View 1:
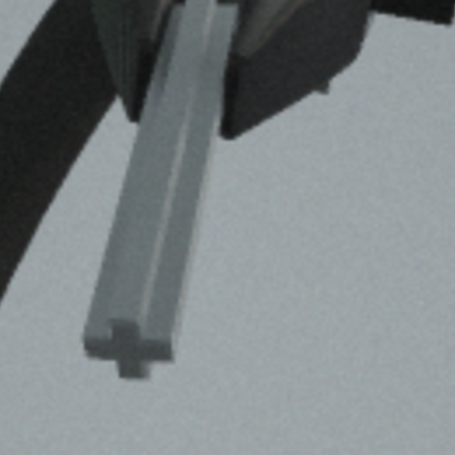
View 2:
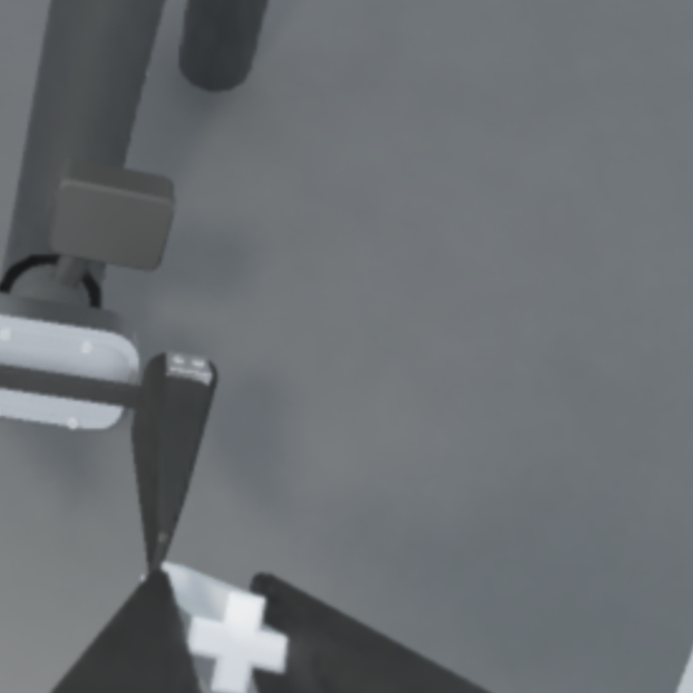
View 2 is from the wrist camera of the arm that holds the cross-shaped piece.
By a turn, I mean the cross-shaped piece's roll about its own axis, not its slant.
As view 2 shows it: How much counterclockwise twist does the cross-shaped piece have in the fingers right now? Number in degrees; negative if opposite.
-11

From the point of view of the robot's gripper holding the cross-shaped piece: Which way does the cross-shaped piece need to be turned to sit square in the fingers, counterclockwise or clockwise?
Counterclockwise

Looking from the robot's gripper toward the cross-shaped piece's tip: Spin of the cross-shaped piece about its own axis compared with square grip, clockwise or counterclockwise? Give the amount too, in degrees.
11° clockwise
